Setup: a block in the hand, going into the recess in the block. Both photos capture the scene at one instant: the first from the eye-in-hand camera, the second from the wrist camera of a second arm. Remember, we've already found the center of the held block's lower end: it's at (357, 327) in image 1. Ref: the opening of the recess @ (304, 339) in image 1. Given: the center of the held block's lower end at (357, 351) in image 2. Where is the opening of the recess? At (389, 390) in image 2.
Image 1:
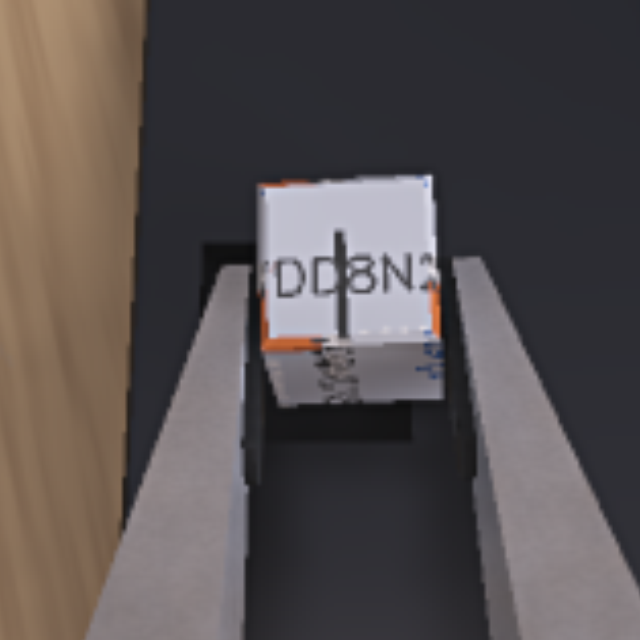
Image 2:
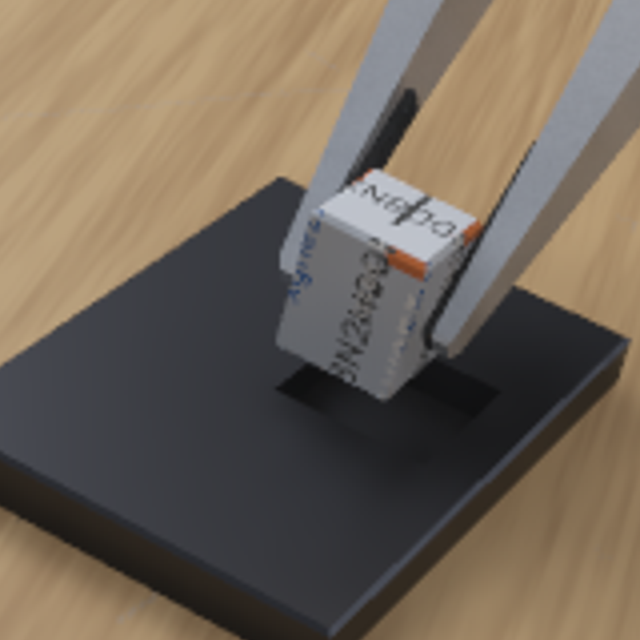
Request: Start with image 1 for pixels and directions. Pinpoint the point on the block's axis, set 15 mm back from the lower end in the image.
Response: (350, 280)
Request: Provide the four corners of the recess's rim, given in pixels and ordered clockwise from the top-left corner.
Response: (201, 242), (407, 240), (412, 441), (196, 442)
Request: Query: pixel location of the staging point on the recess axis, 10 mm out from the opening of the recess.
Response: (301, 308)
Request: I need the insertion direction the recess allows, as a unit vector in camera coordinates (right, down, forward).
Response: [0.05, 0.40, 0.91]
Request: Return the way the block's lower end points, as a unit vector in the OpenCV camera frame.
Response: [0.10, 0.38, 0.92]
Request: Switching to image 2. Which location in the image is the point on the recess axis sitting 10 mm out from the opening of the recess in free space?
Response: (405, 328)
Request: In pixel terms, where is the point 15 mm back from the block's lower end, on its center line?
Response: (386, 257)
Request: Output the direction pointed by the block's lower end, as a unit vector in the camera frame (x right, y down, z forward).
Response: [-0.21, 0.74, 0.64]
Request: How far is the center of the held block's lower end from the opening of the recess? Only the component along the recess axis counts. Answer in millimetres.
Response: 3.5 mm
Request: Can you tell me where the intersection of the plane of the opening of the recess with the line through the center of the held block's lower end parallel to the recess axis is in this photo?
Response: (352, 372)
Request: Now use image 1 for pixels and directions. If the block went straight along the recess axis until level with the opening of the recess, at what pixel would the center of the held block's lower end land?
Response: (357, 337)
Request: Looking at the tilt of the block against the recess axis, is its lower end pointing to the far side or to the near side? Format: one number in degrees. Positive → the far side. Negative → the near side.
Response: +1
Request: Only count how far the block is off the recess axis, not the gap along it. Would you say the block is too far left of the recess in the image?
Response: No
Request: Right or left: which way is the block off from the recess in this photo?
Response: It's off to the right.
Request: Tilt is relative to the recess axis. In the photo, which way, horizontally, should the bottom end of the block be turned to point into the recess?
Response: Left
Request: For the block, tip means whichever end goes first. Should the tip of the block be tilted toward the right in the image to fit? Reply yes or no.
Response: no
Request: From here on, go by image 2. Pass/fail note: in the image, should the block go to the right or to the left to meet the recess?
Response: To the right
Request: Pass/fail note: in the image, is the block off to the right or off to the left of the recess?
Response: Off to the left
